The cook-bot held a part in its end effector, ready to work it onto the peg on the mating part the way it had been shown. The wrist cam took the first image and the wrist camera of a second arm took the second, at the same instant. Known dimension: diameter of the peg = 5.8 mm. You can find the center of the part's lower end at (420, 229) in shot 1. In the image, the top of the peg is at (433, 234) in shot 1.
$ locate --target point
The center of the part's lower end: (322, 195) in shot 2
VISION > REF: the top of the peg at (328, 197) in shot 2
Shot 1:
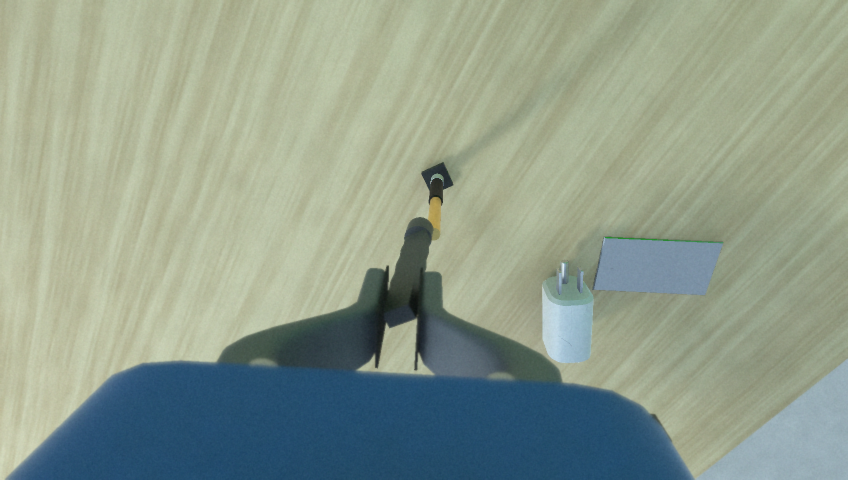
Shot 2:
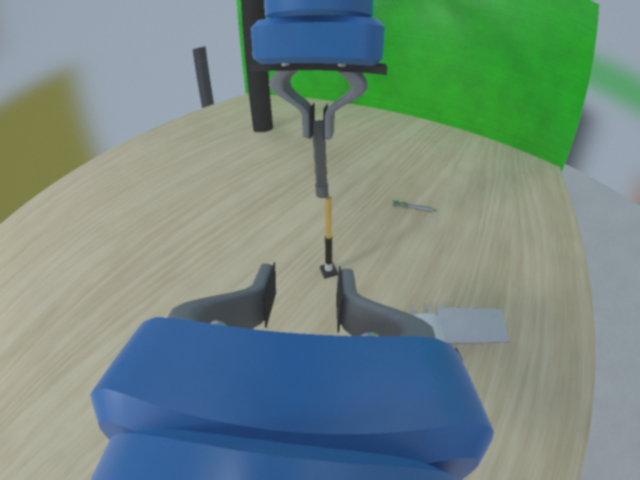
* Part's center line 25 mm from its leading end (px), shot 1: (413, 255)
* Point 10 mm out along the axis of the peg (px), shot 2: (328, 186)
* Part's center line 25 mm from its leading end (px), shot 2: (320, 167)
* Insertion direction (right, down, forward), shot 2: [0.02, 0.75, 0.66]
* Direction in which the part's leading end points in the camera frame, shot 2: [0.05, 0.76, 0.65]
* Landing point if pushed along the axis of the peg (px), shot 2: (322, 195)
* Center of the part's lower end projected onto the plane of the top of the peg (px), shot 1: (420, 228)

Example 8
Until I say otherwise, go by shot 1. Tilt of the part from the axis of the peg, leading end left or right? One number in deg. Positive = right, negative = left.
+2

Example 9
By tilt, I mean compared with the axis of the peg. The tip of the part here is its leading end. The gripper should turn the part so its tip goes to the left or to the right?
So the tip goes to the left.

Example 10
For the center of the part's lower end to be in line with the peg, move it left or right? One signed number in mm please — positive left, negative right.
-5.5

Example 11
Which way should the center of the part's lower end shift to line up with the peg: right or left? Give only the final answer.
Right

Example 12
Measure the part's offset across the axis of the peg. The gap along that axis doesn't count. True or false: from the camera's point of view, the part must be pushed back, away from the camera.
True

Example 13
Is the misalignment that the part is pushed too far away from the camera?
No
